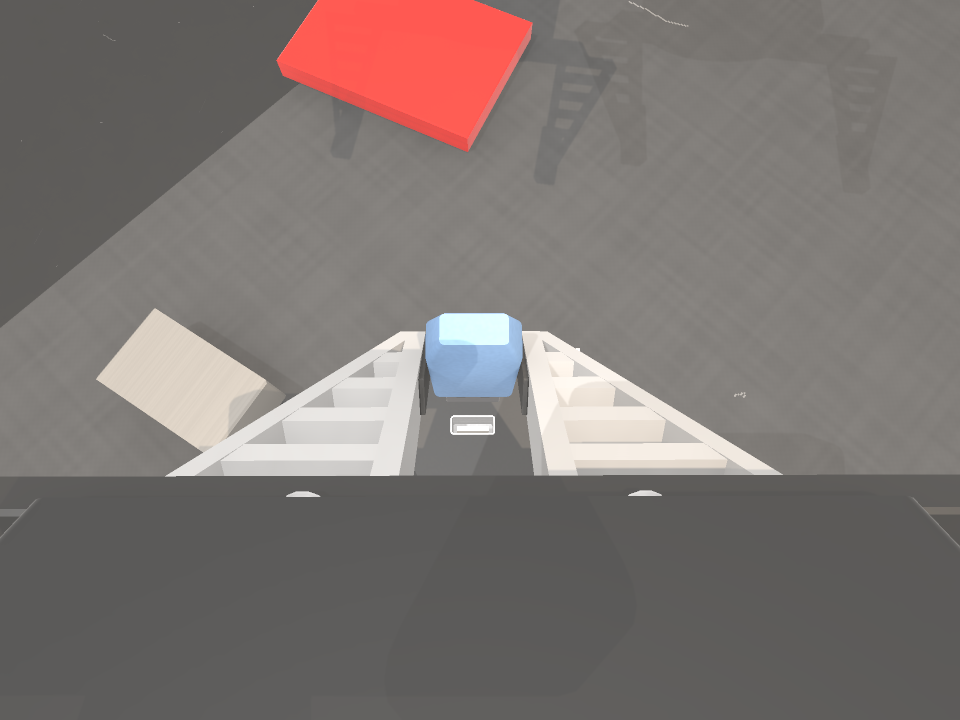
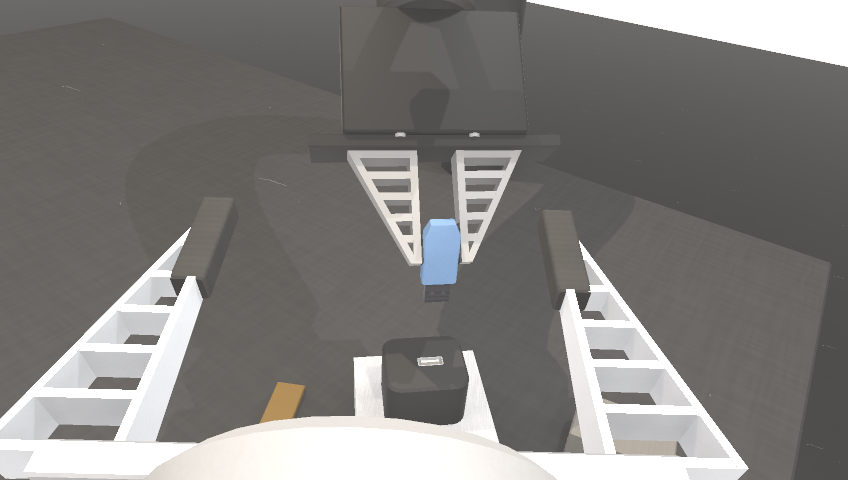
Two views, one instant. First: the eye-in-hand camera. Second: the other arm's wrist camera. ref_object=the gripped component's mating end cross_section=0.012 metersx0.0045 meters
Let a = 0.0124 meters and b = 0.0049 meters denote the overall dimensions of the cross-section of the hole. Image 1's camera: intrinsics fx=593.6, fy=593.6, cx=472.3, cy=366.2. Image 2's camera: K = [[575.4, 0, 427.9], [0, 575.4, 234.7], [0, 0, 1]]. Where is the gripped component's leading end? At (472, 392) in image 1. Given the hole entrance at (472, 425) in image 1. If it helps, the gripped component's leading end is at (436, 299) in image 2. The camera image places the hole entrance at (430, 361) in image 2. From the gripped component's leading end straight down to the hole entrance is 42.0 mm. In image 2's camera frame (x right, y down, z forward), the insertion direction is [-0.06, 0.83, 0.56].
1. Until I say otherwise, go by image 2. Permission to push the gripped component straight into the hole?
Yes. It's lined up and straight, so push it straight in.
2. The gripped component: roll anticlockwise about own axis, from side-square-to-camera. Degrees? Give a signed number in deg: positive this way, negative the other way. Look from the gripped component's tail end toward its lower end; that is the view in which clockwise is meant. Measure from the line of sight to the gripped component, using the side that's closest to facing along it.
12
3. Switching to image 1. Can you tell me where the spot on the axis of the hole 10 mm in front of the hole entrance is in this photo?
(472, 418)
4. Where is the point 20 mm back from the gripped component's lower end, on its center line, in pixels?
(473, 369)
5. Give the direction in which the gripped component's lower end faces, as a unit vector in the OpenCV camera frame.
[0.00, 0.27, 0.96]
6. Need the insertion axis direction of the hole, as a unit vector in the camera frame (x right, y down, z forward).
[0.00, 0.27, 0.96]
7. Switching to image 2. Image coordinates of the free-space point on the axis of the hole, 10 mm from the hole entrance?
(431, 347)
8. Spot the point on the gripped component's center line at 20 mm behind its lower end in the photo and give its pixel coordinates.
(439, 266)
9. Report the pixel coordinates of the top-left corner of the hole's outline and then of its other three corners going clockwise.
(418, 358), (441, 357), (442, 364), (419, 365)
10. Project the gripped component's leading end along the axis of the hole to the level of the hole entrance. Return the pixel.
(430, 361)
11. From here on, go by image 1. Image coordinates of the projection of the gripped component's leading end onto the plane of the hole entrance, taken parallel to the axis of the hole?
(472, 425)
